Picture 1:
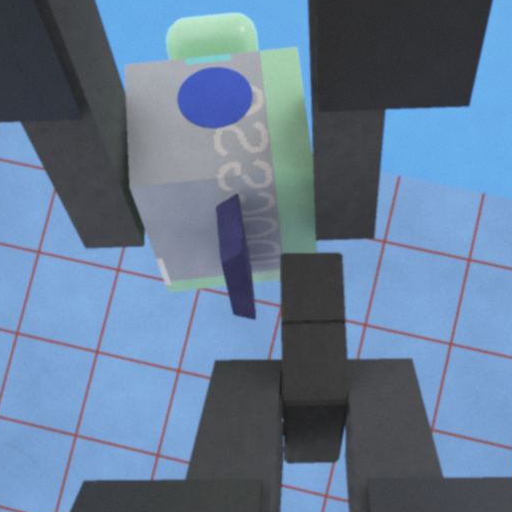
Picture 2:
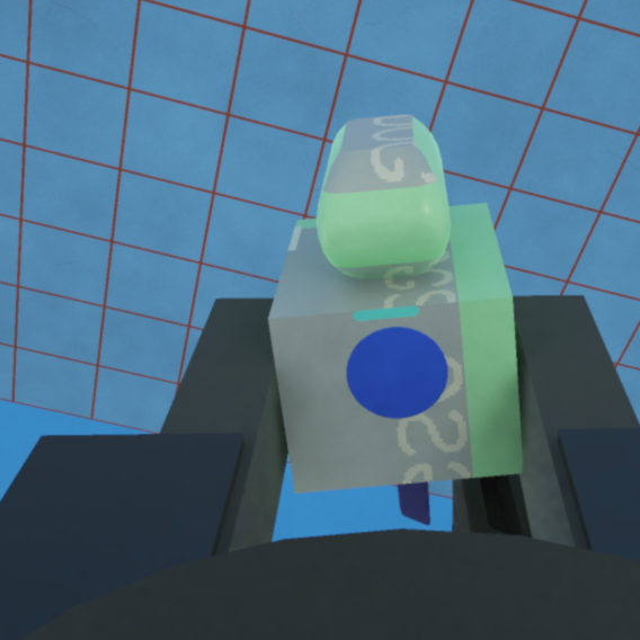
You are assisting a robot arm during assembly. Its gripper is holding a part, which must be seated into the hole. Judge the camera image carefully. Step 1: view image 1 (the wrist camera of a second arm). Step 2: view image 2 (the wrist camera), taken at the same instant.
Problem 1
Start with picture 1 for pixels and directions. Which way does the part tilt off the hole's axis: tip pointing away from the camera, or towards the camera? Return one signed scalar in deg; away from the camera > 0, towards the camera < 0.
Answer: -1
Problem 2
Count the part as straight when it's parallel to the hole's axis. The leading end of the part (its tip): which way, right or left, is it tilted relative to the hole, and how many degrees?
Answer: Right, 5°
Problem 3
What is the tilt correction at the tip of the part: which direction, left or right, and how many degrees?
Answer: Left, 5°
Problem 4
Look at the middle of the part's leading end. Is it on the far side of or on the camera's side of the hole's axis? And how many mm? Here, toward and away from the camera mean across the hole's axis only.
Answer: Far side, 0.6 mm
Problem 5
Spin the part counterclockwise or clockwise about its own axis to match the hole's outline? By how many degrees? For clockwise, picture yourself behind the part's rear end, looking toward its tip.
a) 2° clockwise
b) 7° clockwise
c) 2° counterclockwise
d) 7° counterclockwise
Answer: c
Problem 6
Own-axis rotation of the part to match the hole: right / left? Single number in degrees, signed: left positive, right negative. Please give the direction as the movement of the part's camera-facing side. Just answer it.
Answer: -2
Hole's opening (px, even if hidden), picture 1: (309, 297)
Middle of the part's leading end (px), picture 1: (239, 289)
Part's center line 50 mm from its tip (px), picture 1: (216, 53)
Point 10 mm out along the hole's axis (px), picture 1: (307, 244)
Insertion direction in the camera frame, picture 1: [0.03, 0.92, -0.40]
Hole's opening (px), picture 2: (495, 484)
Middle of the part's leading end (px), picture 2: (414, 474)
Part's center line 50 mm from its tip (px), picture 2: (378, 134)
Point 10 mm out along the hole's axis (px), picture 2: (497, 423)
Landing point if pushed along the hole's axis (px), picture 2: (414, 485)
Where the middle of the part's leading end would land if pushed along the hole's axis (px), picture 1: (239, 299)
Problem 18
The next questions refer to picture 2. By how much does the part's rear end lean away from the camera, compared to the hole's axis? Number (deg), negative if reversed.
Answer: 0
